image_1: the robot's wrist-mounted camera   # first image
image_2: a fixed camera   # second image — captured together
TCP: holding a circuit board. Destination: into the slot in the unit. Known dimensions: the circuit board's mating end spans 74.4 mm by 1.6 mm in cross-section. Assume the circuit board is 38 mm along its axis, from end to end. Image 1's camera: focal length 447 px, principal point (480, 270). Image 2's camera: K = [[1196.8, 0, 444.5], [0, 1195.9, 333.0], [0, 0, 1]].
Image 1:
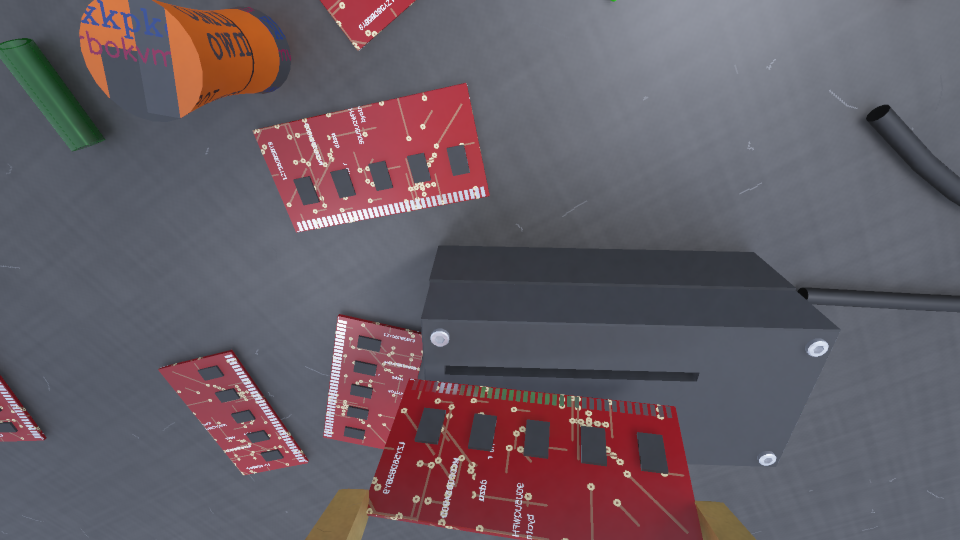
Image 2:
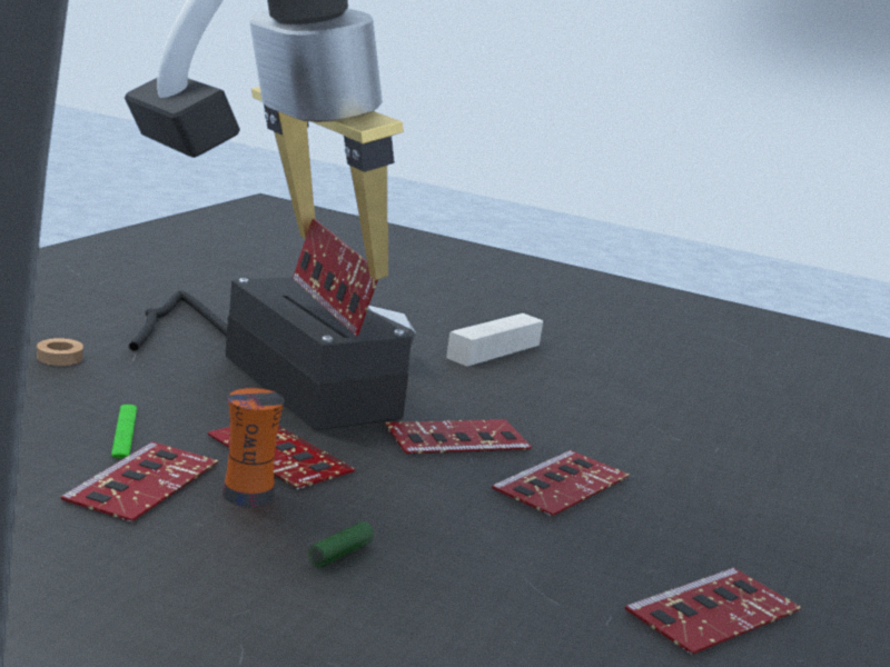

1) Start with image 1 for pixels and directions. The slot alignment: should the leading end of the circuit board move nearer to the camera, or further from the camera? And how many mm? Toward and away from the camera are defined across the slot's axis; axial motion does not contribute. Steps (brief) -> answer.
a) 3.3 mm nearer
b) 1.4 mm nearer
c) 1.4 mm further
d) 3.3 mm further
Image 1: leading end at (536, 393), slot at (570, 373)
Image 2: leading end at (323, 306), slot at (314, 315)
Let g be the gap along the axis, d the offset away from image 1's camera, and s the offset to the right in image 1
s ≈ -10.8 mm
In image 1 it looks 3.6 mm out along the axis: 0.67 g + 0.74 d + 0.04 s = 3.6
In image 2 it looks 6.0 mm out along the axis: 0.95 g + 0.21 d + 0.23 s = 6.0
Solving: g = 9.7 mm, d = -3.3 mm
=> d
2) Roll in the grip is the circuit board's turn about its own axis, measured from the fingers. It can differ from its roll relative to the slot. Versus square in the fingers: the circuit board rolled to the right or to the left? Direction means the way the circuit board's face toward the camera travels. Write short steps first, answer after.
Across its leading end, its midline runs from (414, 380) to (668, 407)
Square in the fingers, that would run from (414, 376) to (666, 411)
So it's rolled about 3° to the left
=> Left
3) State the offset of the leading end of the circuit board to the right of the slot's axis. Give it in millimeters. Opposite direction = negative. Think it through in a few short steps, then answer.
Leading end at (536, 393), slot at (570, 373)
Gap along the axis ≈ 9.6 mm
Pushed straight in, it lands at (533, 370)
Its miss has a component of 36.1 px to the left
Scale that way ≈ 3.34 px/mm
Offset = 36.1 / 3.34 = 10.8 mm
=> -10.8
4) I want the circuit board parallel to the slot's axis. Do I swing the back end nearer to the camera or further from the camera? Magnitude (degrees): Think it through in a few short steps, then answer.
Leading end at (536, 393)
30 mm back along its center line: (527, 500)
If it were straight, that would be at (546, 488)
The difference has a component of 12.6 px further from the camera
At about 2.88 px/mm, that's 12.6 / 2.88 = 4.4 mm
Its back end leans asin(4.4 / 30) = 8° that way, so its leading end points nearer to the camera
=> Nearer, 8°
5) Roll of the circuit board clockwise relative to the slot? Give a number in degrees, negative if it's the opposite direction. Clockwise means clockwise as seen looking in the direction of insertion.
-2
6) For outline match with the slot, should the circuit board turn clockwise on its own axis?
Yes
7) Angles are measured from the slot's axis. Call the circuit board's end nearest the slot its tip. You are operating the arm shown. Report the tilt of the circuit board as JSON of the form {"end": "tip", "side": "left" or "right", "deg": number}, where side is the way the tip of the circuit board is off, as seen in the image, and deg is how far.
{"end": "tip", "side": "right", "deg": 9}
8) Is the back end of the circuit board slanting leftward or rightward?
It slants leftward.
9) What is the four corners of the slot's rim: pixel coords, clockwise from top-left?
(444, 365), (699, 372), (696, 381), (444, 374)
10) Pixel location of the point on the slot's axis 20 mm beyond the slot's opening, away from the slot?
(581, 424)
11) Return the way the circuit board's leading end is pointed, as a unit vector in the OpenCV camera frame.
[0.16, -0.61, 0.78]
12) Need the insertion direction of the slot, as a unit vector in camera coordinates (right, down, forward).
[0.03, -0.47, 0.88]
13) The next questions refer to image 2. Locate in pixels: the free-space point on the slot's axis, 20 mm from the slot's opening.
(317, 282)
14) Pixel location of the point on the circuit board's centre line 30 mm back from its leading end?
(340, 257)
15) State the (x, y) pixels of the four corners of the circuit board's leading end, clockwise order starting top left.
(293, 279), (295, 279), (356, 334), (354, 334)
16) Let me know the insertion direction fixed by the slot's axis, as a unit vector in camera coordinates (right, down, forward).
[-0.13, 0.94, 0.31]
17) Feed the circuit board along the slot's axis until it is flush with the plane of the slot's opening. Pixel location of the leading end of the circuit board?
(322, 322)
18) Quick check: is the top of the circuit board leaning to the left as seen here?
No.
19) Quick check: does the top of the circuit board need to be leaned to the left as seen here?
Yes.
